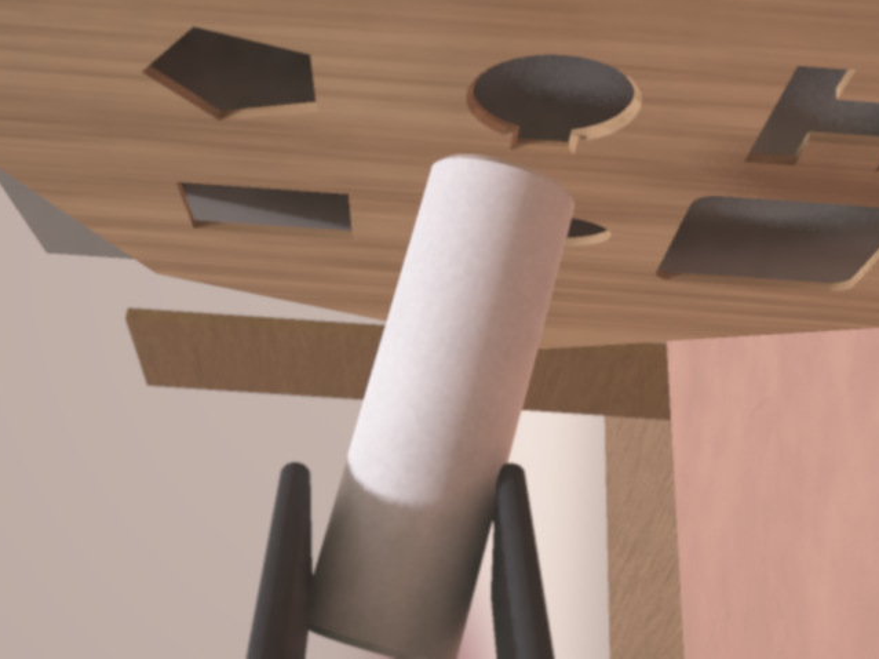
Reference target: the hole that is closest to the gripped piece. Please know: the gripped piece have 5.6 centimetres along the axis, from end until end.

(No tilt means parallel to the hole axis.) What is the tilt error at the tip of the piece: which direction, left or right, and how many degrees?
Right, 12.3°

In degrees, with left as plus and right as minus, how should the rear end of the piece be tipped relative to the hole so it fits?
-12.3°

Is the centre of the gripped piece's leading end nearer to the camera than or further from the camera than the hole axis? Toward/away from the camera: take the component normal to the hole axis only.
nearer

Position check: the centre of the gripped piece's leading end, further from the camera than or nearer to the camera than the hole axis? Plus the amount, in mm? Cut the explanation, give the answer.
1 mm nearer

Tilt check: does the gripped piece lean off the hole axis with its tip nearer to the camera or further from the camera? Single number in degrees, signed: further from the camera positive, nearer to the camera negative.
-7.7

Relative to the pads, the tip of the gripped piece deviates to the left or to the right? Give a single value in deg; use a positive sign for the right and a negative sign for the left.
15.2

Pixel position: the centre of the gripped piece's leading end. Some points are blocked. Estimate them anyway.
x=504, y=181

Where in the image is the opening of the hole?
x=553, y=101

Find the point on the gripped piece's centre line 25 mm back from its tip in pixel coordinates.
x=450, y=377

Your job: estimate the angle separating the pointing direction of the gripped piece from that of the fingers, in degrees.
55.8

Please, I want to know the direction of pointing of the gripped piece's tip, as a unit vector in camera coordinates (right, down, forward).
[0.26, -0.93, 0.25]

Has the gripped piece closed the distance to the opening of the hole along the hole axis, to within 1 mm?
no

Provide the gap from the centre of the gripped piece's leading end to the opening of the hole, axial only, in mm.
12

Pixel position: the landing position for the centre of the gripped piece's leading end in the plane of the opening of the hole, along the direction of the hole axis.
x=508, y=96

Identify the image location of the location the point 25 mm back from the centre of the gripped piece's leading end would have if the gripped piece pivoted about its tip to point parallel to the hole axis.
x=495, y=377

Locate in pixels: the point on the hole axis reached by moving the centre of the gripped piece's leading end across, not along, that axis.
x=550, y=186

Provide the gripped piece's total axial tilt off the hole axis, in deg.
14.5
